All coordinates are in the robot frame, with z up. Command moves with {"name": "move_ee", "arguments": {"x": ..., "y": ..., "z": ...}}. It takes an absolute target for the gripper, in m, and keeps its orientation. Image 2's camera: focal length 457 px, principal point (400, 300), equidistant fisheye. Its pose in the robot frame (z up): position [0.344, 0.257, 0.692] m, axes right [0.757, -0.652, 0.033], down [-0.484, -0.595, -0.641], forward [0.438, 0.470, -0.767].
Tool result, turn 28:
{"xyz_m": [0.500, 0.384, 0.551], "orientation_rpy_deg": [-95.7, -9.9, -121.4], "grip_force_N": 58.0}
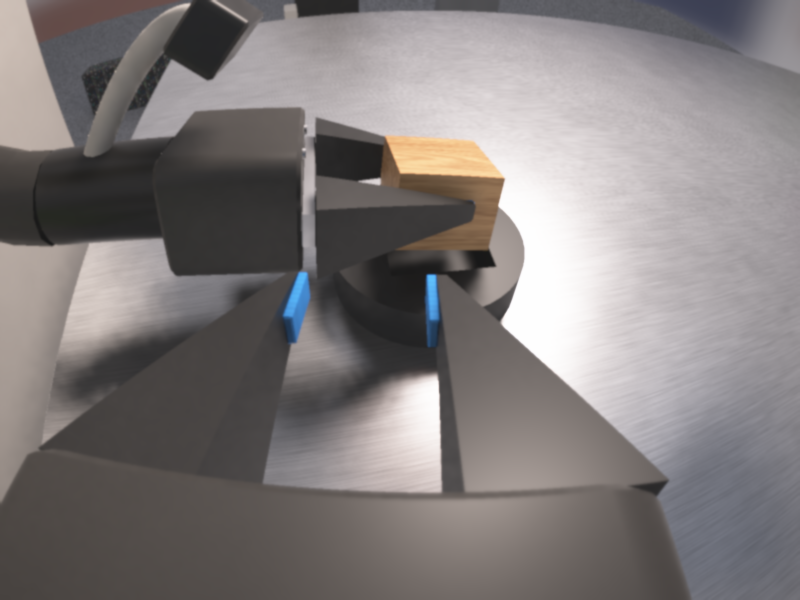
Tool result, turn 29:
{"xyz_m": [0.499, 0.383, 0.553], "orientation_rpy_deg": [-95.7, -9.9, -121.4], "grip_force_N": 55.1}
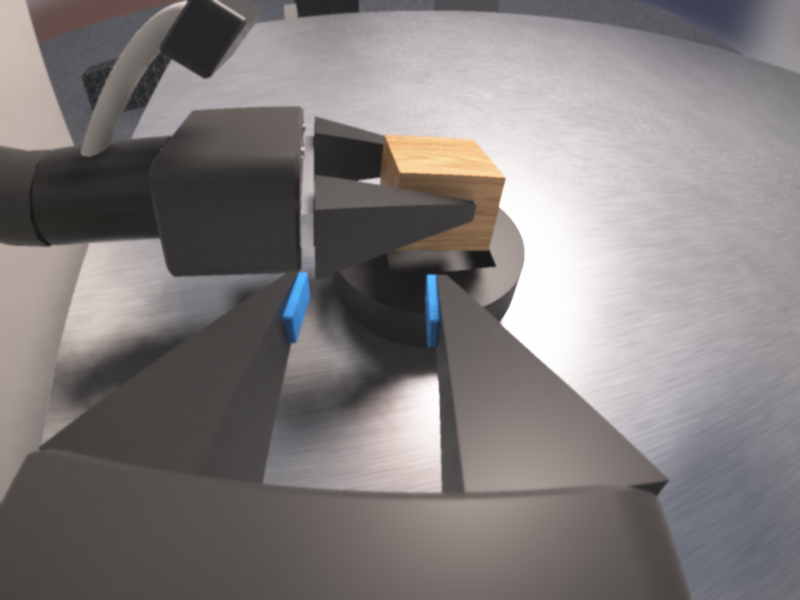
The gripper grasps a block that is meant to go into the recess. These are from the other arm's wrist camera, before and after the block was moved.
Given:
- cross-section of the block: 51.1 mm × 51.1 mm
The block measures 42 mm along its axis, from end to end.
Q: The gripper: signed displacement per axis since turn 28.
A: [-0.001, -0.001, 0.002]
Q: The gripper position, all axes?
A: [0.499, 0.383, 0.553]
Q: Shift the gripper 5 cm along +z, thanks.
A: {"name": "move_ee", "arguments": {"x": 0.499, "y": 0.383, "z": 0.603}}
